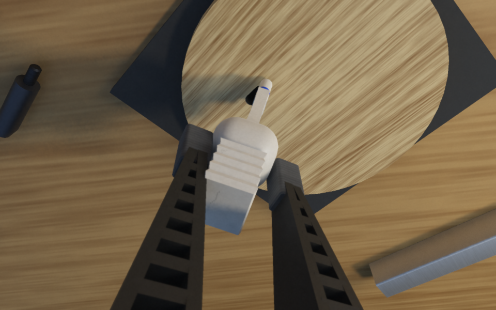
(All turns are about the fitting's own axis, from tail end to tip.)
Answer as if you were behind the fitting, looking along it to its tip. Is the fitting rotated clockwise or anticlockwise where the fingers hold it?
anticlockwise
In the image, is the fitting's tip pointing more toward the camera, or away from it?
away
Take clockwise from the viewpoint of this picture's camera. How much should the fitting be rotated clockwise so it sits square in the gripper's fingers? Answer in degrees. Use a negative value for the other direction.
+12
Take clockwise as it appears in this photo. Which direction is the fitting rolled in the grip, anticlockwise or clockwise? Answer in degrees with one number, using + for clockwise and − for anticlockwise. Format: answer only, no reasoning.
-12
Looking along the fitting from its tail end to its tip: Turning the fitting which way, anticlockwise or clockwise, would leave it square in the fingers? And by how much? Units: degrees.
clockwise, 12°
